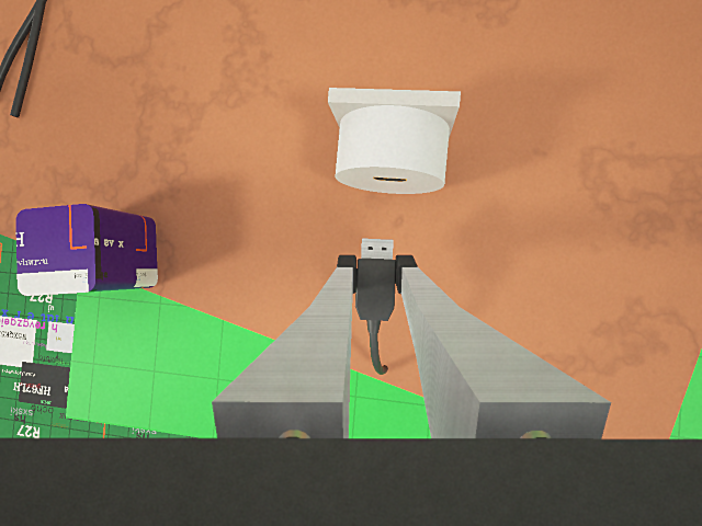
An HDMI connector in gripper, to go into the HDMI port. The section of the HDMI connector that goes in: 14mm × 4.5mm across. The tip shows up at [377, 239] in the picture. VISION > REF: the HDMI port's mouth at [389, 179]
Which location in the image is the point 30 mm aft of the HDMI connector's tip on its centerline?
[374, 305]
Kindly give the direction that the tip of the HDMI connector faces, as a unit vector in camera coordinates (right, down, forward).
[0.04, -1.00, 0.00]
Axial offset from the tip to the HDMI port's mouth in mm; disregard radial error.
28.5 mm
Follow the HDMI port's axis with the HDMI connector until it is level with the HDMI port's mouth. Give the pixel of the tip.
[383, 176]
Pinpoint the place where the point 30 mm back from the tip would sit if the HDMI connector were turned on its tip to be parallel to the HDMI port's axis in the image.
[371, 305]
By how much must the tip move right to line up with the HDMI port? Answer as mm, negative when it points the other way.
3.2
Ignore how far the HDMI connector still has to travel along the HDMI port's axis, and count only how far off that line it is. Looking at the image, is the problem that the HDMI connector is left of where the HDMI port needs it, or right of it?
It's left of it.
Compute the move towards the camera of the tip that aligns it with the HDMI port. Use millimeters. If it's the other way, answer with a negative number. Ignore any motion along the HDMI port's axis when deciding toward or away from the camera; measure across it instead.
-4.0
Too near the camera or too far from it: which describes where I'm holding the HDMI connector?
Too near the camera.
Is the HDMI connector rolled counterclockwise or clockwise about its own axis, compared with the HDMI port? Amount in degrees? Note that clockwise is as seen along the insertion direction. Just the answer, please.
Clockwise, 7°
